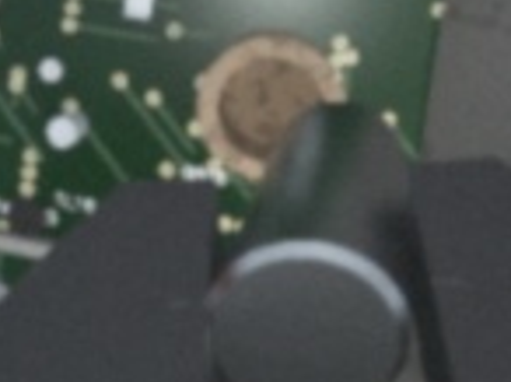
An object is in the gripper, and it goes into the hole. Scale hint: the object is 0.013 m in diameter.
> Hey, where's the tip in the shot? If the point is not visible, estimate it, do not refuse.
(338, 162)
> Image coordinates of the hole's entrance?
(271, 110)
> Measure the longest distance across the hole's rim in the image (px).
108
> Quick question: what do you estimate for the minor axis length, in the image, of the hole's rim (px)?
105
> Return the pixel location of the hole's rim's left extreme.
(217, 110)
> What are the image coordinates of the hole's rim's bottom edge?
(271, 163)
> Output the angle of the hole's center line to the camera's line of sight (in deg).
9
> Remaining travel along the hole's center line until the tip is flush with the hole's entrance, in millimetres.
Hard to tell from nearly end-on: roughly 14 to 26 mm. A look from the side would help.
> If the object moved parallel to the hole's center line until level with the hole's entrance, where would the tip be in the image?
(327, 123)
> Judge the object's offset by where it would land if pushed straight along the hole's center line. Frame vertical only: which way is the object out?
Toward the bottom
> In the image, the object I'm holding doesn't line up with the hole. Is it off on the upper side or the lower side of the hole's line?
lower
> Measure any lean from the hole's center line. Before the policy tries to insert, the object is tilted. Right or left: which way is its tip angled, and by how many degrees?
Right, 7 degrees
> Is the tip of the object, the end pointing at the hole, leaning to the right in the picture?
Yes
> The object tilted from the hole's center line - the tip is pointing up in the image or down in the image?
up
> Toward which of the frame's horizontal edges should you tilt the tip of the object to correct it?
Toward the bottom edge
